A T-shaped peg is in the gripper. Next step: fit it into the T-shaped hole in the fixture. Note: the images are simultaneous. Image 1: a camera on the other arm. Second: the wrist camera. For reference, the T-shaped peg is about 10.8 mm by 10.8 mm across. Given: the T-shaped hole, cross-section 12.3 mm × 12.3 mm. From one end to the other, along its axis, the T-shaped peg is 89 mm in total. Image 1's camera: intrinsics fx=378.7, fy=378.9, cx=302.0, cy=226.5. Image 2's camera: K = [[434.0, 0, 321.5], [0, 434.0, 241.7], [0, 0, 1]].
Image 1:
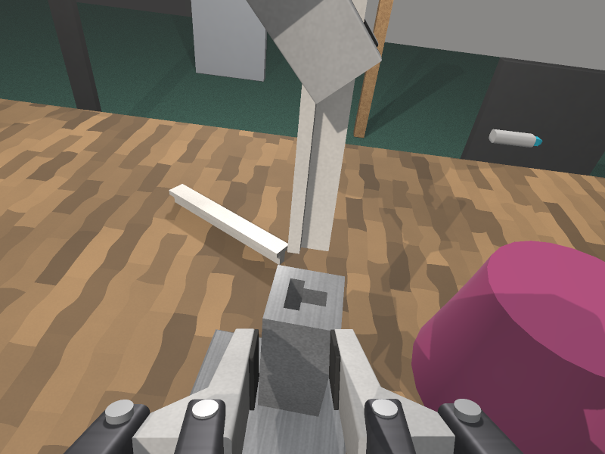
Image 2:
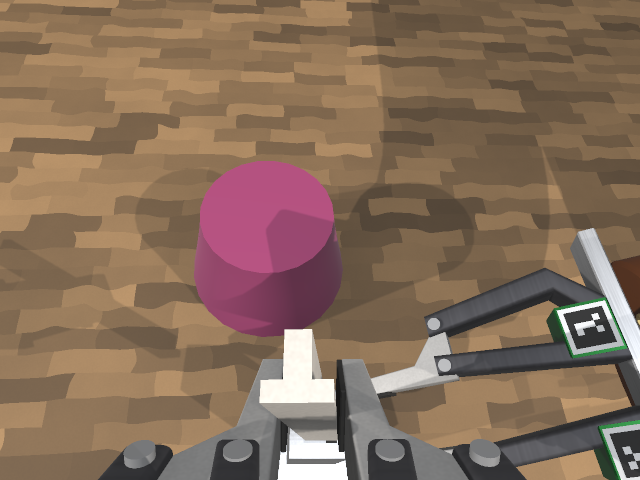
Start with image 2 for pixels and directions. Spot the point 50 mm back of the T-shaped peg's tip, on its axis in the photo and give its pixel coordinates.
[312, 401]
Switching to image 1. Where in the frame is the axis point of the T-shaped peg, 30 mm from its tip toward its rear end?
[322, 138]
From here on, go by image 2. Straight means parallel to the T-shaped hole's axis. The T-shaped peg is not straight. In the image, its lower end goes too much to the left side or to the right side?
right
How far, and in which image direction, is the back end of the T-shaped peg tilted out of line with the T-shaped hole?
7° to the left
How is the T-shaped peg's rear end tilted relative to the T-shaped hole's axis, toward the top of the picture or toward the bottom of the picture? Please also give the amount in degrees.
Down, 1°
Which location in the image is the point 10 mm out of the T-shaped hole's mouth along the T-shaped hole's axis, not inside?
[322, 421]
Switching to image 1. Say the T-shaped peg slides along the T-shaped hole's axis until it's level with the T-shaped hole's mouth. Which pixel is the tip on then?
[302, 292]
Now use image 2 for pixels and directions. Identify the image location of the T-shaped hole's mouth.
[320, 424]
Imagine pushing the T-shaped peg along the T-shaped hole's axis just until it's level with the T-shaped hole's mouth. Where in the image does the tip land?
[317, 429]
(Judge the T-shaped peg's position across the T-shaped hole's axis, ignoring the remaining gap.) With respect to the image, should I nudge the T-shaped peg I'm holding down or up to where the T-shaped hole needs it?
up
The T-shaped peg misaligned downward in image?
Yes
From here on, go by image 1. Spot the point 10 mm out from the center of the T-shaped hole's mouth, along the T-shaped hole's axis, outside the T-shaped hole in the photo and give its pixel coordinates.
[310, 272]
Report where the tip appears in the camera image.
[309, 244]
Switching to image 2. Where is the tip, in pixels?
[321, 422]
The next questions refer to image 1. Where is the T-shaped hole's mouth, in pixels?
[306, 295]
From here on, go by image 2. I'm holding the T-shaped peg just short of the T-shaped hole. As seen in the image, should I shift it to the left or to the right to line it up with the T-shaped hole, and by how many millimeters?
To the right, 1.2 mm
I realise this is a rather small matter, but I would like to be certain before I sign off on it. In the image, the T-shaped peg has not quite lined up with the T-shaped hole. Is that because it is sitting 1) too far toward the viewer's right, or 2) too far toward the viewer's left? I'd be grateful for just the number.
2
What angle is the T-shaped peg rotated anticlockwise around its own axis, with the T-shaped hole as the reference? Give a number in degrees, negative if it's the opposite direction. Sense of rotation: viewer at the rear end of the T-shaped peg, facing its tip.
0
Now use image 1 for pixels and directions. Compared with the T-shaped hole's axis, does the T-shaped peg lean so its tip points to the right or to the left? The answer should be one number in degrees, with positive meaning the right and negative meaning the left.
1
